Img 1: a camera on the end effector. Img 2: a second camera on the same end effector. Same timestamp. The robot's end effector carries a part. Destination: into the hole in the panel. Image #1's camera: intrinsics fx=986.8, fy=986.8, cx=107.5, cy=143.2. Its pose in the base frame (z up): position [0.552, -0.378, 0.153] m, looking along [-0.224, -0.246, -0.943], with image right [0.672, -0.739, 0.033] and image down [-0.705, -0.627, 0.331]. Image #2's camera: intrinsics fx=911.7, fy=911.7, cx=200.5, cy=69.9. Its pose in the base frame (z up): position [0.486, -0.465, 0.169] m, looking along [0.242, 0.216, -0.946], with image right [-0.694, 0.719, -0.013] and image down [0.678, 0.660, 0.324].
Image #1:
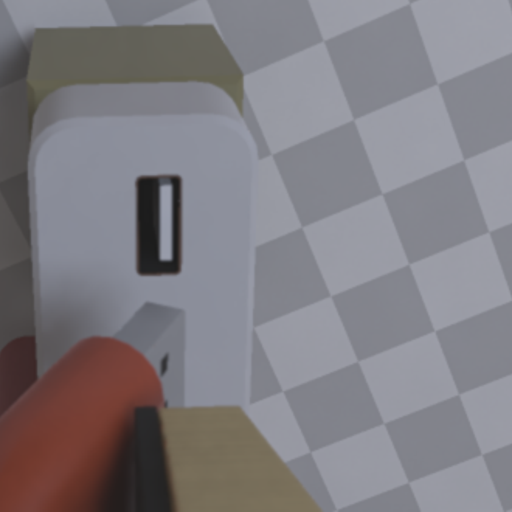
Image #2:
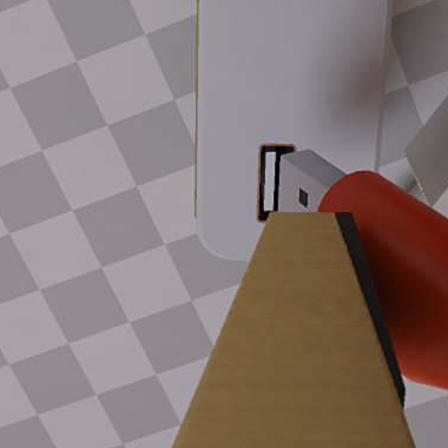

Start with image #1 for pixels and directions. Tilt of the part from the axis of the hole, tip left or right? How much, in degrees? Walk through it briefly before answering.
Tip at [165, 355]
20 mm back along its center line: [75, 465]
If it were straight, that would be at [186, 481]
The difference has a component of 107.5 px left
At about 11.63 px/mm, that's 107.5 / 11.63 = 9.2 mm
Its back end leans asin(9.2 / 20) = 27° that way, so its tip points right
Answer: Right, 27°
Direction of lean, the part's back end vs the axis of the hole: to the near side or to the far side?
Near side
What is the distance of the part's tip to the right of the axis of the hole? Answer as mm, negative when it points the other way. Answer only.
-1.8
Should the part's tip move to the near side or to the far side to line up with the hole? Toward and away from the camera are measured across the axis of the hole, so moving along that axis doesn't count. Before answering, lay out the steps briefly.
Image #1: tip at [165, 355], hole at [158, 226]
Image #2: tip at [292, 194], hole at [276, 184]
Let g be the gap along the axis, d the offset away from image #1's camera, and s the offset to the right in image #1
s ≈ -1.8 mm
In image #1 it looks 13.3 mm out along the axis: 0.42 g + 0.91 d + 0.02 s = 13.3
In image #2 it looks 1.5 mm out along the axis: 0.44 g - 0.9 d - 0.01 s = 1.5
Solving: g = 17.2 mm, d = 6.7 mm
Answer: Near side
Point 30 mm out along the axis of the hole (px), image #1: [186, 363]
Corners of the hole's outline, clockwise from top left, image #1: [138, 178], [179, 176], [179, 272], [138, 273]
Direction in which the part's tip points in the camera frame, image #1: [0.44, -0.29, 0.85]
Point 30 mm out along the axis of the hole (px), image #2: [292, 297]
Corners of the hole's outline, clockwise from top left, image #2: [261, 145], [294, 145], [290, 221], [258, 221]
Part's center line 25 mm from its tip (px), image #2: [422, 293]
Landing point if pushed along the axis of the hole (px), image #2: [282, 140]
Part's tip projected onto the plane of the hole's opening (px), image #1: [153, 279]
